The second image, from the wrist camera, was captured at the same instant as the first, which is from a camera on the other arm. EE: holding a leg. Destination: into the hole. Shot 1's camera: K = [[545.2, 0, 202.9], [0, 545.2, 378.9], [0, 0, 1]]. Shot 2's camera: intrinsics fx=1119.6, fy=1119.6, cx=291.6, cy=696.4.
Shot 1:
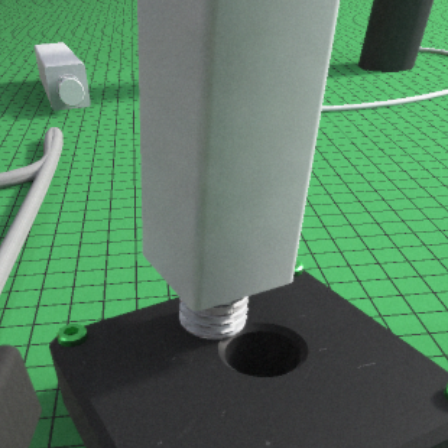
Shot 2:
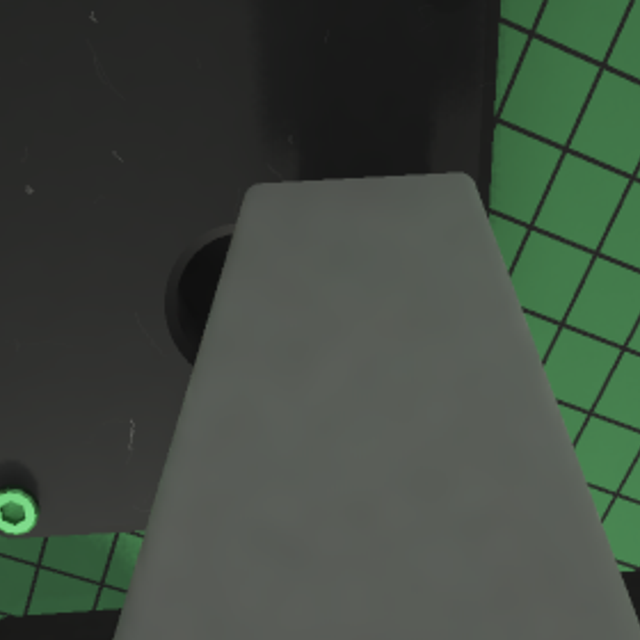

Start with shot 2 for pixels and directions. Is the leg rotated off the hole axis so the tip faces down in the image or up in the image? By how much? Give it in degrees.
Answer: Up, 2°
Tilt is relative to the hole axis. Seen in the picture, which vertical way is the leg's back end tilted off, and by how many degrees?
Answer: Down, 2°
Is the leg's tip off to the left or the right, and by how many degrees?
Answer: The right, 5°
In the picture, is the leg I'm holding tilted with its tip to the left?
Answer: No
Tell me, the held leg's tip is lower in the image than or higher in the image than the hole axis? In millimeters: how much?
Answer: Higher, 5.2 mm
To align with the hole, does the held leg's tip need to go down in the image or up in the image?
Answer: Down
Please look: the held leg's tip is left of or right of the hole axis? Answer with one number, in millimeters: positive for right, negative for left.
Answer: 14.3
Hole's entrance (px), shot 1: [262, 348]
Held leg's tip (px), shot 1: [212, 319]
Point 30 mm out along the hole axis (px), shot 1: [269, 217]
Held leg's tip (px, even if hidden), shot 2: [360, 264]
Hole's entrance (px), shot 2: [243, 307]
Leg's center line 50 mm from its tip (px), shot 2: [364, 416]
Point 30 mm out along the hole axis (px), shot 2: [247, 382]
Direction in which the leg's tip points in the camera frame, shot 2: [0.04, -0.58, 0.82]
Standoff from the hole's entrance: 0.8 mm
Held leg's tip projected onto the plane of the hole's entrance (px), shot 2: [359, 262]
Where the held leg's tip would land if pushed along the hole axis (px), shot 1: [212, 322]
